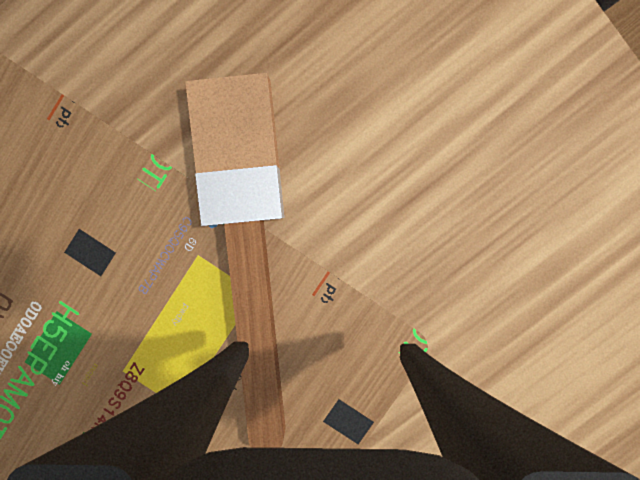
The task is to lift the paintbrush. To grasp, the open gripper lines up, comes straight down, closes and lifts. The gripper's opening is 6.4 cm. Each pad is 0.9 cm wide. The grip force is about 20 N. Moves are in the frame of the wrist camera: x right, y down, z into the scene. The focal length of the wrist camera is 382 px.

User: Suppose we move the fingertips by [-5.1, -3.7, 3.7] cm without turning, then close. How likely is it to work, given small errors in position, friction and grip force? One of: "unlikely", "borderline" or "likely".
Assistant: likely

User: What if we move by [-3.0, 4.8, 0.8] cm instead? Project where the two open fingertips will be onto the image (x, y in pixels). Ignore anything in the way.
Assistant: [184, 453] and [327, 455]

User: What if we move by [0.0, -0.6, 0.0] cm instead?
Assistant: [248, 335] and [399, 336]

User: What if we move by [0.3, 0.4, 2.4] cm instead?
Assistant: [264, 345] and [396, 346]

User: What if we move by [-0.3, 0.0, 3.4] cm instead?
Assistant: [255, 330] and [380, 331]

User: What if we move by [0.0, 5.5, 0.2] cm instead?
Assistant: [249, 476] and [398, 478]
